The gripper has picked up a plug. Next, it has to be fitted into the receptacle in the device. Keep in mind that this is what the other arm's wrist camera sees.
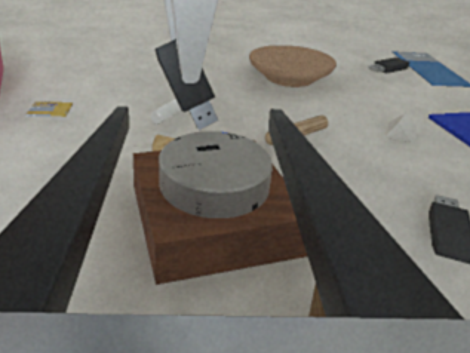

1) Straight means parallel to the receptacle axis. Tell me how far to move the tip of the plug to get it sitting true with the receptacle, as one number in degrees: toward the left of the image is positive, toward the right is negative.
27°

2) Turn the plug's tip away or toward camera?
away

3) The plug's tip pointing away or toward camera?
toward
